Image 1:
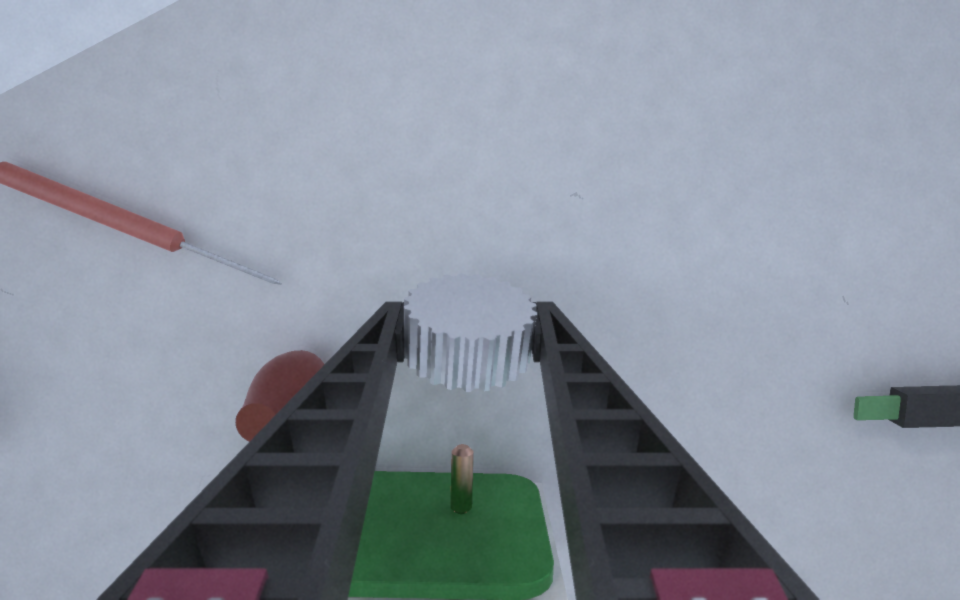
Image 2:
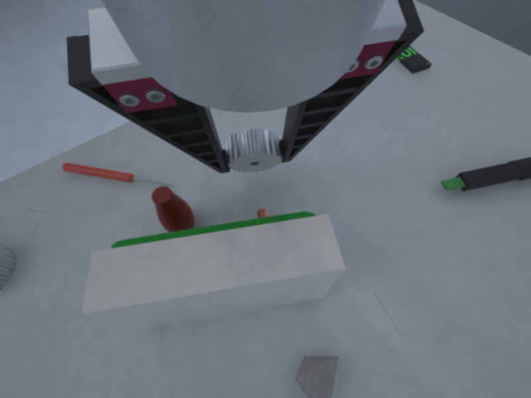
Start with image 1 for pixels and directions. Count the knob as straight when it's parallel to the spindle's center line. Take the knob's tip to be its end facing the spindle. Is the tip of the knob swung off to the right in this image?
No.

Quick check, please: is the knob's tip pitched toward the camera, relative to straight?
No

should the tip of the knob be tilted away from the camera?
no

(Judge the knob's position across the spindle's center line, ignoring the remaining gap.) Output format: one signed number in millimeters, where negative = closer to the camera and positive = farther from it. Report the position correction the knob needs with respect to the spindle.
5.3

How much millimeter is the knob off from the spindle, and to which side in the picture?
0.6 mm to the right

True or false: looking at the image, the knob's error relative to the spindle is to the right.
True

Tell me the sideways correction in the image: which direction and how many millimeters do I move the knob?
Left, 0.6 mm
